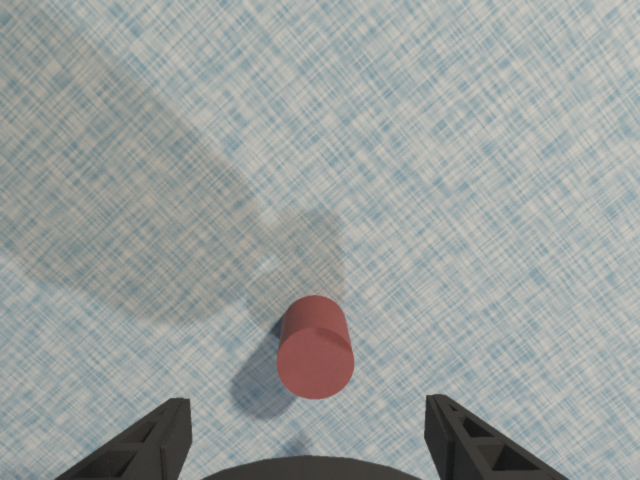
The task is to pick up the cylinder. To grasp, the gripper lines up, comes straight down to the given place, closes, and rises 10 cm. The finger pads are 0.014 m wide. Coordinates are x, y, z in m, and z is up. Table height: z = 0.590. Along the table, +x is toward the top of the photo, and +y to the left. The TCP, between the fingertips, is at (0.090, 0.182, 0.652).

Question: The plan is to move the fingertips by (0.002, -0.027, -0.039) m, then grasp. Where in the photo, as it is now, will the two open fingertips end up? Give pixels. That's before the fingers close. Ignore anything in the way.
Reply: (290, 351) and (469, 349)

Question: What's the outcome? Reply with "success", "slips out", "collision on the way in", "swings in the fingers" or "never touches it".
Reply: collision on the way in

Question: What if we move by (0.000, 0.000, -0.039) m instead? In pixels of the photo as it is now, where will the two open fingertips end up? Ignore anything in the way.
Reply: (218, 357) and (398, 355)
